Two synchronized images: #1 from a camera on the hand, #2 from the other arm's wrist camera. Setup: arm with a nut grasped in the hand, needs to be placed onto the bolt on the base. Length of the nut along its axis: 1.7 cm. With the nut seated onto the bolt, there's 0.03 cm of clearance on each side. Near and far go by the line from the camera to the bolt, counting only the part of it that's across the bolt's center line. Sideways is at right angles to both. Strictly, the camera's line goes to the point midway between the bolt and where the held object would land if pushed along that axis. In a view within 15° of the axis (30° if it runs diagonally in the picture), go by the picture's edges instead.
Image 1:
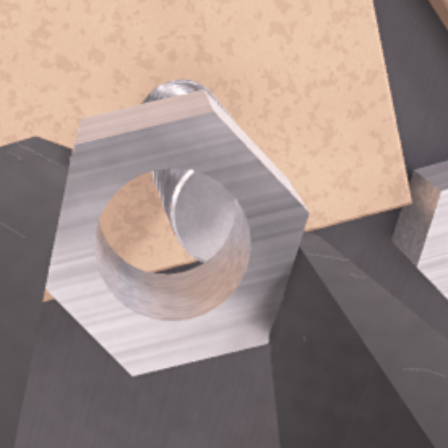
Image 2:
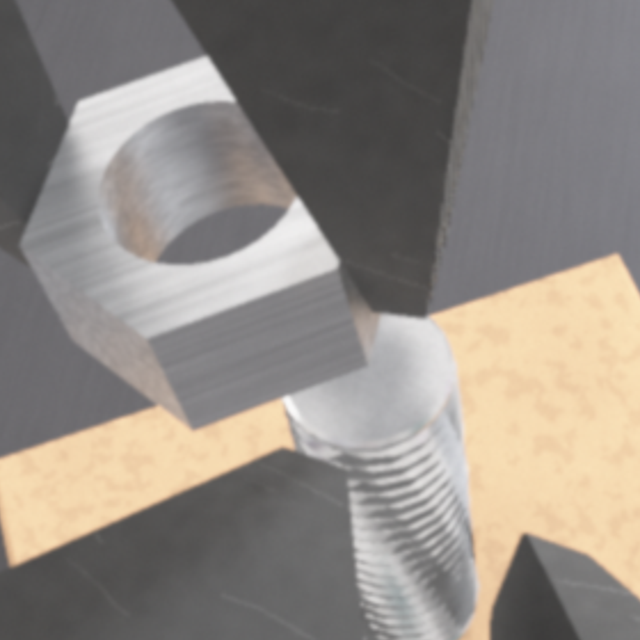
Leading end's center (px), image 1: [166, 207]
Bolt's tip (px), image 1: [229, 211]
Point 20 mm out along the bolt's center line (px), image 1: [255, 258]
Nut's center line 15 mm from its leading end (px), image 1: [172, 240]
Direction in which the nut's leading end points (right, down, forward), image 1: [-0.03, -0.09, 1.00]
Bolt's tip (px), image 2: [366, 367]
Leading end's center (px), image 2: [240, 280]
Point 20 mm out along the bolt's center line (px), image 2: [347, 263]
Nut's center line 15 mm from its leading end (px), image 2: [205, 192]
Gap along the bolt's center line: 12 mm
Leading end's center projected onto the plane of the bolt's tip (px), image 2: [257, 340]
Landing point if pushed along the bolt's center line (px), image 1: [157, 182]
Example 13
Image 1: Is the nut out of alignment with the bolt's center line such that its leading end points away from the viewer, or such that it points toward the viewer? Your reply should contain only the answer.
Away
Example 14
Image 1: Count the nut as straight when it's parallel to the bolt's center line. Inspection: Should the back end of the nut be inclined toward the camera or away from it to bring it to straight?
The back end should be inclined 4° away from the camera.
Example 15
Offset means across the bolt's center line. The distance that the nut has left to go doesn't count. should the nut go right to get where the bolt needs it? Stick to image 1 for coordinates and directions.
yes
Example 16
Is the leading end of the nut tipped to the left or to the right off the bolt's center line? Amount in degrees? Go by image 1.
Right, 3 degrees
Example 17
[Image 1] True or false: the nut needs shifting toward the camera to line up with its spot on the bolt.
False
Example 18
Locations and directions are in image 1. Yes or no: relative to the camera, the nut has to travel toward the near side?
No
